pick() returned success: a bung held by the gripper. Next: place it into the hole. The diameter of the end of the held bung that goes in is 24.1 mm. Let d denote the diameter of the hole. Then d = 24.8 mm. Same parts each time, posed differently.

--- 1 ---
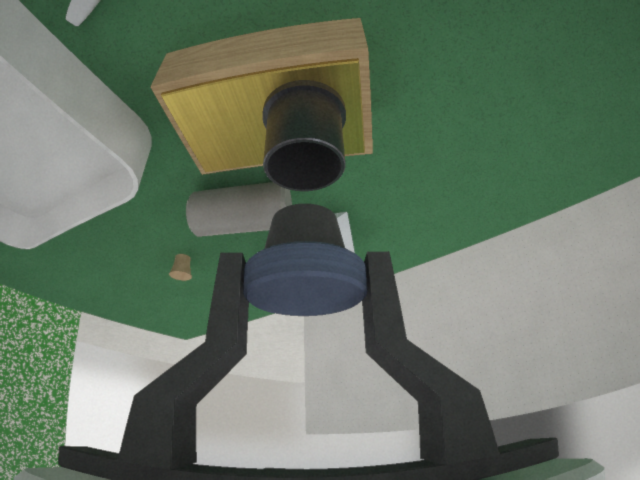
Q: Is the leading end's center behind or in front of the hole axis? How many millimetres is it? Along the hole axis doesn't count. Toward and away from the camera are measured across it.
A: 0 mm

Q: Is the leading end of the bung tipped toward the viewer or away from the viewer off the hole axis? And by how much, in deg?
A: 0°
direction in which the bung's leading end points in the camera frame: [-0.03, -0.88, 0.48]

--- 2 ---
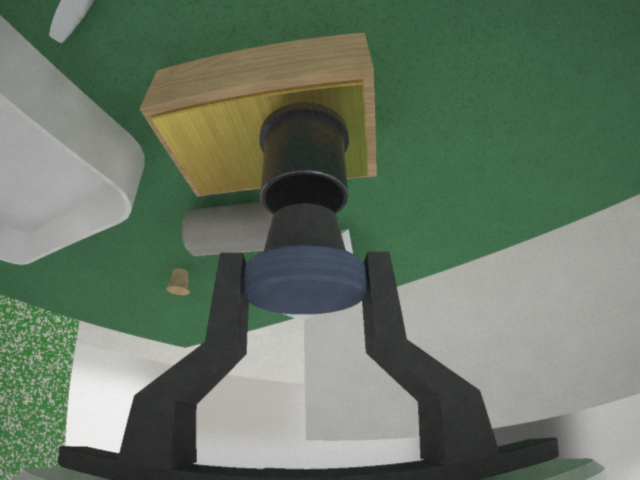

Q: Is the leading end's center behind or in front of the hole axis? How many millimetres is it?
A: 0 mm

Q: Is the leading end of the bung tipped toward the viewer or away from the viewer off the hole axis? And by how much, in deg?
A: toward, 3°
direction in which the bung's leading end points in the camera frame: [-0.03, -0.90, 0.44]

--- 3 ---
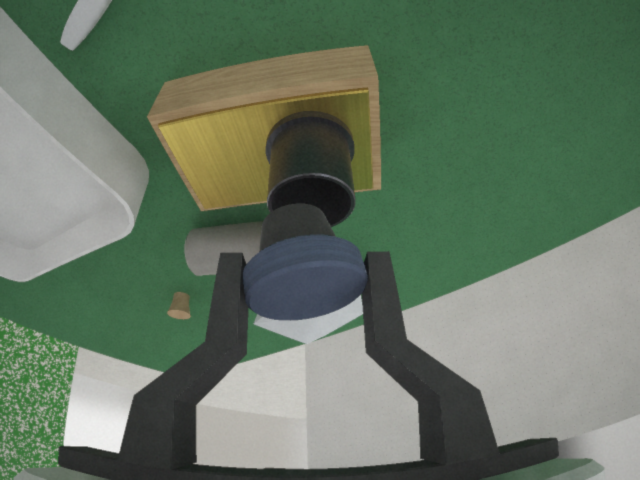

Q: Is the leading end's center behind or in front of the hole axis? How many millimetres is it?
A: behind, 2 mm

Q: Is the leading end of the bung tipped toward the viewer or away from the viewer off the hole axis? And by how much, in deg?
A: 0°
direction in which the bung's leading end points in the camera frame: [-0.20, -0.81, 0.55]

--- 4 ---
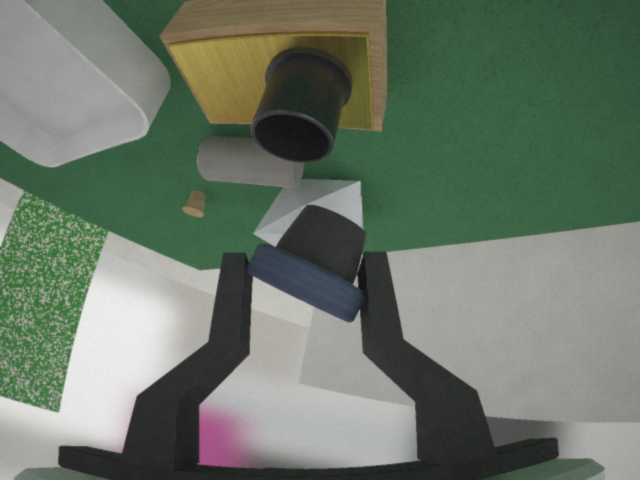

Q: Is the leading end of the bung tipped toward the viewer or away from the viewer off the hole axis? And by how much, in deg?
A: toward, 12°
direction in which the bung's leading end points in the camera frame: [0.43, -0.89, 0.16]

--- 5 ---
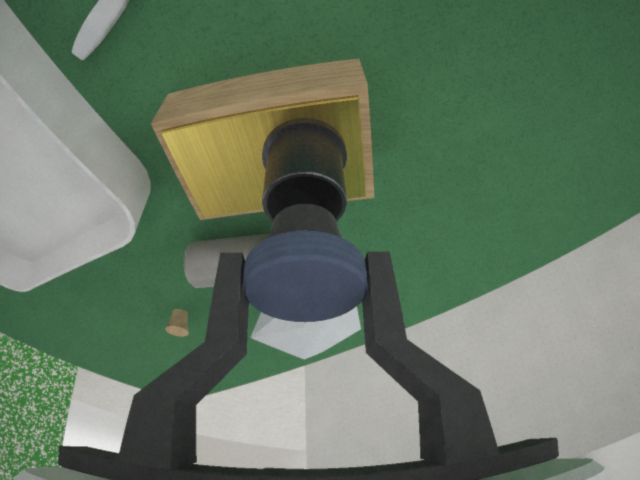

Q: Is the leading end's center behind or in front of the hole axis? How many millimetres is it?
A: 0 mm

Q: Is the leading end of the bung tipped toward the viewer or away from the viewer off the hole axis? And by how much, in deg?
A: 0°
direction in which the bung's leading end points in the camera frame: [-0.03, -0.77, 0.64]

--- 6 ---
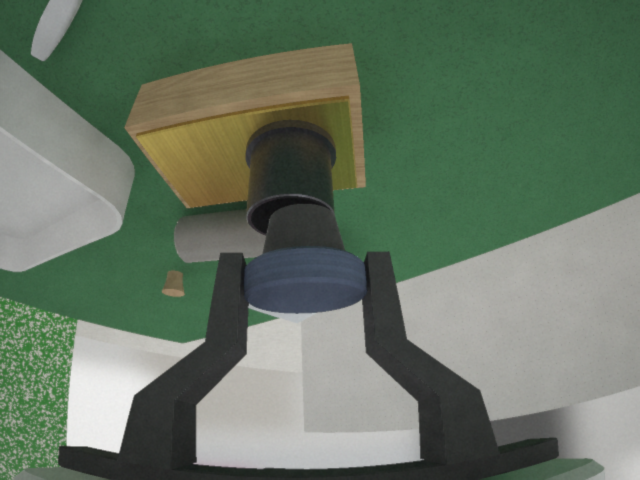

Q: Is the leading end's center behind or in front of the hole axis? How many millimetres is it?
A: in front, 4 mm

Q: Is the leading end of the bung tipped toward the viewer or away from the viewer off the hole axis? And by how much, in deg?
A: toward, 2°
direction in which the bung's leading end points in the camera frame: [-0.06, -0.91, 0.42]

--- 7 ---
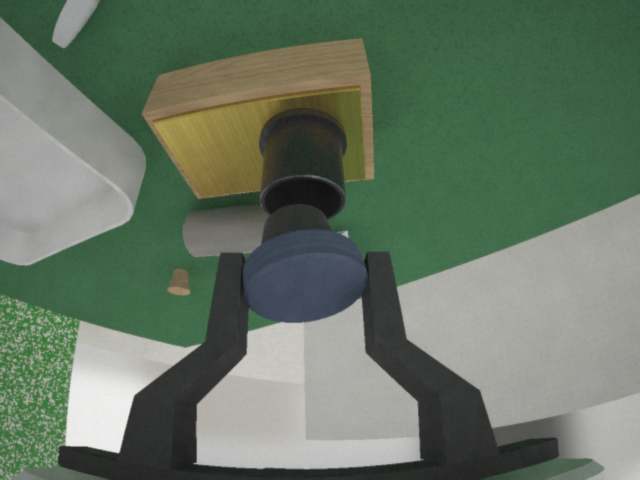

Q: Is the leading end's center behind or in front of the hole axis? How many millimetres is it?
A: 0 mm

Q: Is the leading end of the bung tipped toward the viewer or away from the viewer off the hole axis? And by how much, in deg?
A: away, 11°
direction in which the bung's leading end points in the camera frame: [-0.17, -0.76, 0.63]

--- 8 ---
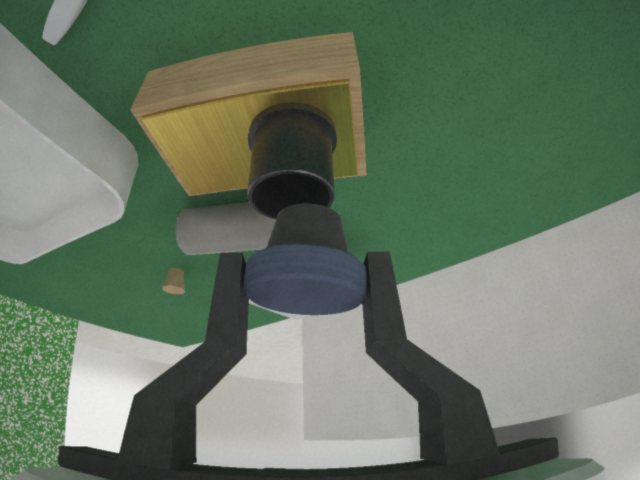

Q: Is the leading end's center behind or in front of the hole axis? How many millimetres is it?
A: 0 mm

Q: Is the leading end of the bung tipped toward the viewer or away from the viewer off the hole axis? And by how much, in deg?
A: toward, 2°
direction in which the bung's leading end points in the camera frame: [0.04, -0.89, 0.46]
